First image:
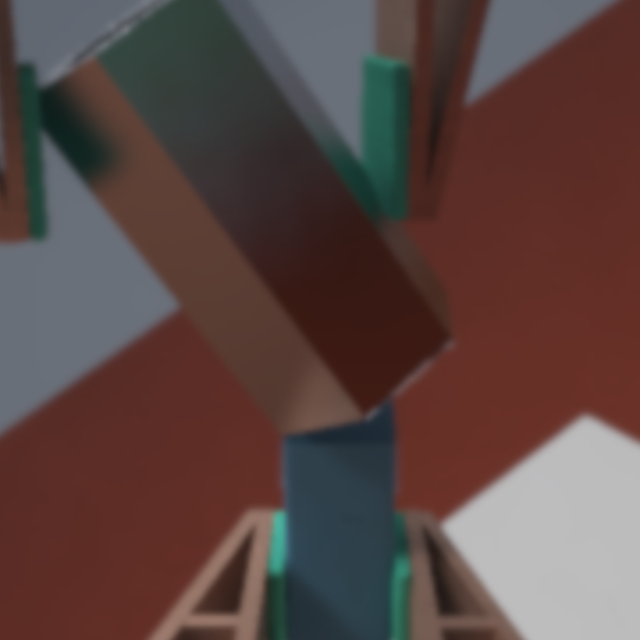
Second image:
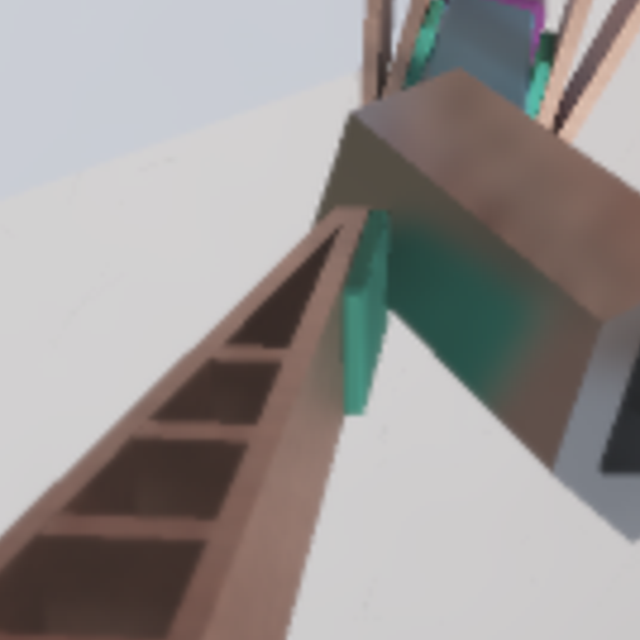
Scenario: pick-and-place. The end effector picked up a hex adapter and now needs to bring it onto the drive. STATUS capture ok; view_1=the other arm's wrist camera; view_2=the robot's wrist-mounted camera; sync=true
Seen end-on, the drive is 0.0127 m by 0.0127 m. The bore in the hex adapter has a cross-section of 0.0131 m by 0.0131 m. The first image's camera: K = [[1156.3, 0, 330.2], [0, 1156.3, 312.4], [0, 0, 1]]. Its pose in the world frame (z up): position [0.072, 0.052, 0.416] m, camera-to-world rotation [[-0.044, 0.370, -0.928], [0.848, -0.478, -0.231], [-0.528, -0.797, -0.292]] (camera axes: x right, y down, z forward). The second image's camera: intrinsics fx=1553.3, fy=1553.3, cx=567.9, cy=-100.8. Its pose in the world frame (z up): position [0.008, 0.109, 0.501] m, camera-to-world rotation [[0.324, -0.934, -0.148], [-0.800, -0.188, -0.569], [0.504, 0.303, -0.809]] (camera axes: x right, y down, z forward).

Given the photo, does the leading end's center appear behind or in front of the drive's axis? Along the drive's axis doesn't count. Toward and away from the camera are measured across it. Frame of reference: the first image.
behind
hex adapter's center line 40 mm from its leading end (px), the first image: [155, 72]
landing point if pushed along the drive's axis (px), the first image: [366, 414]
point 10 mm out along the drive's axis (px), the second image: [448, 192]
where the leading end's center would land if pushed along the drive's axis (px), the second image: [425, 160]
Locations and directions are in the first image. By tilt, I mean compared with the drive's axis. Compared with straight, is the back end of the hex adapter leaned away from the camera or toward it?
Toward the camera
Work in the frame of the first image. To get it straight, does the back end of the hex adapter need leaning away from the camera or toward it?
Away from the camera
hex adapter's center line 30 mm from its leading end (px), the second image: [577, 312]
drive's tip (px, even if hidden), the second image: [455, 161]
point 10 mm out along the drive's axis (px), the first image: [340, 338]
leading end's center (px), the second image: [420, 180]
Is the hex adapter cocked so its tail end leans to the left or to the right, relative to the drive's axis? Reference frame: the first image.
left
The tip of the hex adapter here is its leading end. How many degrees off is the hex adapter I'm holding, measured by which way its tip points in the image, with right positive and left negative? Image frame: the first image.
33.7°
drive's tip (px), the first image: [339, 418]
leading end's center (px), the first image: [367, 363]
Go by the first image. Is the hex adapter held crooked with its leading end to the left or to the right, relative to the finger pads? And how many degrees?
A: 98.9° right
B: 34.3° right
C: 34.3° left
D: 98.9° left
B
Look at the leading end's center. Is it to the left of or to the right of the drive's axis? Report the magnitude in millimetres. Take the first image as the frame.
right, 3.1 mm
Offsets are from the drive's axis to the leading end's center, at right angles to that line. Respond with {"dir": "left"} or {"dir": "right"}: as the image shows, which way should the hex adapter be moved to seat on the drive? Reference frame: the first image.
{"dir": "left"}
